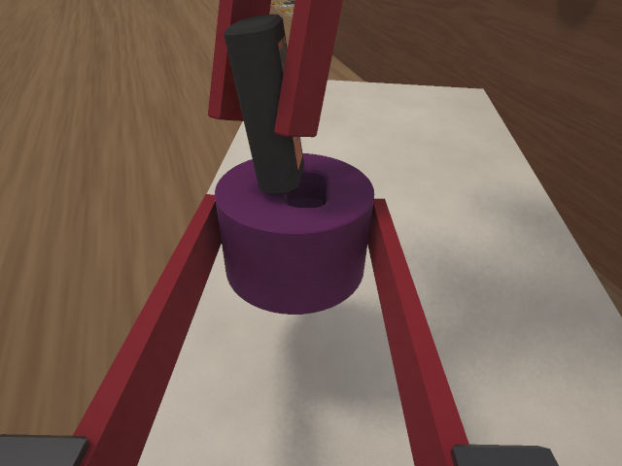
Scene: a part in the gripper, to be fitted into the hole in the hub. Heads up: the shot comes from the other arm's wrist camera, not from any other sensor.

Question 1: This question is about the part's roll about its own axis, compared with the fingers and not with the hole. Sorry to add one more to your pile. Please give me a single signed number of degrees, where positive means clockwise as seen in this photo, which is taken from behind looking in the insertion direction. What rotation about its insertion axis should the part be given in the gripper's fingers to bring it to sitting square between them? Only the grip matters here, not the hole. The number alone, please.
22.7
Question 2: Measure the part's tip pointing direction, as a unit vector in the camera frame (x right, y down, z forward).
[0.12, 0.80, 0.58]
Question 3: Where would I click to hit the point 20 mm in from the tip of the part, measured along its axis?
(271, 118)
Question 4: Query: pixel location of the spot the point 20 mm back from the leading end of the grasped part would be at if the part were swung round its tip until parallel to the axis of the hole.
(281, 117)
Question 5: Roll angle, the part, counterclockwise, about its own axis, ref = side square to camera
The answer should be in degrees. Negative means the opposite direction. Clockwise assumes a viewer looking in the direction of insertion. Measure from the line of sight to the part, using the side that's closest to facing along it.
-14.4
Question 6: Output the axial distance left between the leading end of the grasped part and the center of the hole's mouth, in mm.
2.7
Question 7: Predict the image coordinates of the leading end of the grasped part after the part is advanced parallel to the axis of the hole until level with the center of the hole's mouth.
(283, 185)
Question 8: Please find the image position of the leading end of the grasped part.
(283, 178)
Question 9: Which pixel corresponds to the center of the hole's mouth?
(305, 186)
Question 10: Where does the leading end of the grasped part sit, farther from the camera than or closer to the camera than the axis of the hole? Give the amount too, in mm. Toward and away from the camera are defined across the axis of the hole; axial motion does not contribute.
0.7 mm farther
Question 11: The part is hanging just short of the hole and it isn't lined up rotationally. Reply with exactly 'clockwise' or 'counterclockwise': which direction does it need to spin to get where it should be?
counterclockwise
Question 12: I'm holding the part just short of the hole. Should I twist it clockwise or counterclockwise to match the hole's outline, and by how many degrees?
Counterclockwise, 5.5 degrees.
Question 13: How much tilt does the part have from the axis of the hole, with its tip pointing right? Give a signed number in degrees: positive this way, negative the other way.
8.3
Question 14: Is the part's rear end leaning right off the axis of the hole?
No
